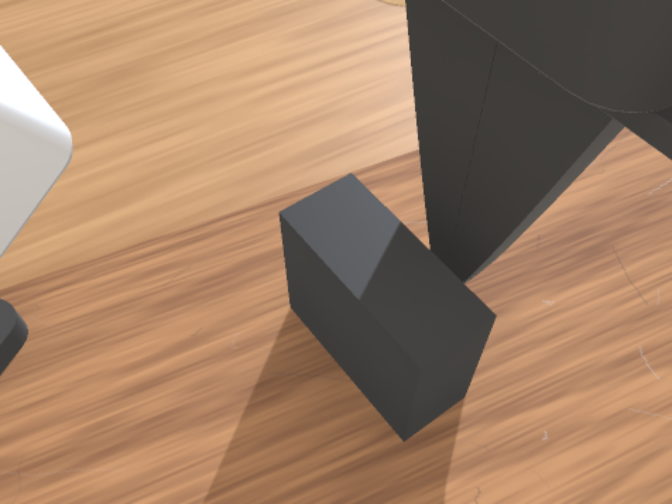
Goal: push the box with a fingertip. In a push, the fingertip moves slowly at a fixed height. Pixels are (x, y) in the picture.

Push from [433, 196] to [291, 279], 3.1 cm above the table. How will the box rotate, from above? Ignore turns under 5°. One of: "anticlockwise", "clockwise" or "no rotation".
anticlockwise

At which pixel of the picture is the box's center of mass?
[378, 310]

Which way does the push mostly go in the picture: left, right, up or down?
left
